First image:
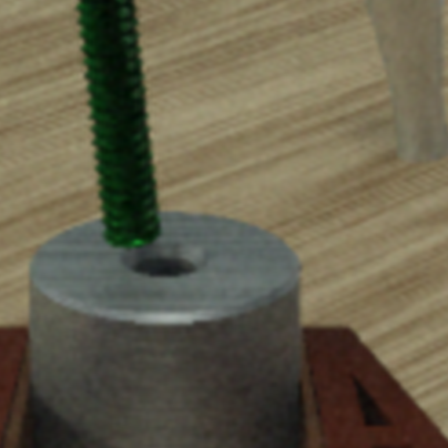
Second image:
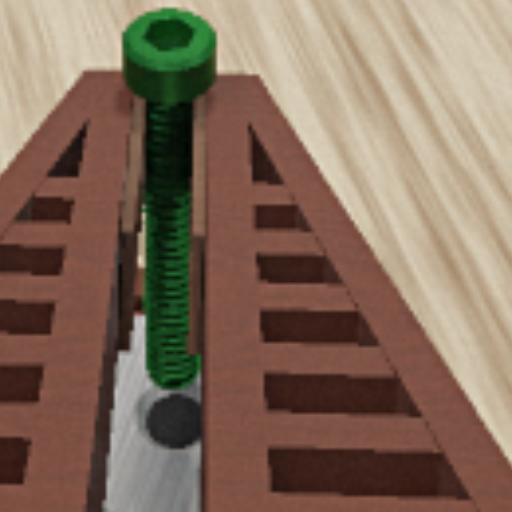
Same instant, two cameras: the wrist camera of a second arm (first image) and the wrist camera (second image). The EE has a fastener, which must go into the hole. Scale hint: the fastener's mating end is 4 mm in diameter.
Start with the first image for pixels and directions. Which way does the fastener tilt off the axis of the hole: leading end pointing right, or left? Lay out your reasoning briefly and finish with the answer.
Leading end at x=133, y=237
10 mm back along its center line: x=116, y=94
If it were straight, that would be at x=132, y=91
The difference has a component of 15.7 px left
At about 15.55 px/mm, that's 15.7 / 15.55 = 1.0 mm
Its rear end leans asin(1.0 / 10) = 6° that way, so its leading end points right
=> Right
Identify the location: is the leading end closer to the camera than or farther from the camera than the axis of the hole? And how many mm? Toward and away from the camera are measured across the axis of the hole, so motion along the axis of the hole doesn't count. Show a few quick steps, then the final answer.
The first image: leading end at x=133, y=237, hole at x=165, y=259
The second image: leading end at x=173, y=370, hole at x=176, y=414
Let g be the gap along the axis, d the offset away from the first image's camera, and s the offset to the right in the first image
s ≈ -2.1 mm
In the first image it looks 1.4 mm out along the axis: 0.92 g + 0.38 d = 1.4
In the second image it looks -0.3 mm across the axis (right is positive): 0.96 d - 0.28 s = -0.3
Solving: g = 1.9 mm, d = -0.9 mm
=> 0.9 mm closer
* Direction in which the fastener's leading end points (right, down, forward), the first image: [0.10, 0.96, 0.26]
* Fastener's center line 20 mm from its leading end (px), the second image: x=170, y=159
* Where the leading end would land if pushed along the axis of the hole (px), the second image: x=173, y=387
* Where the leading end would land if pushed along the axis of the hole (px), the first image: x=133, y=264
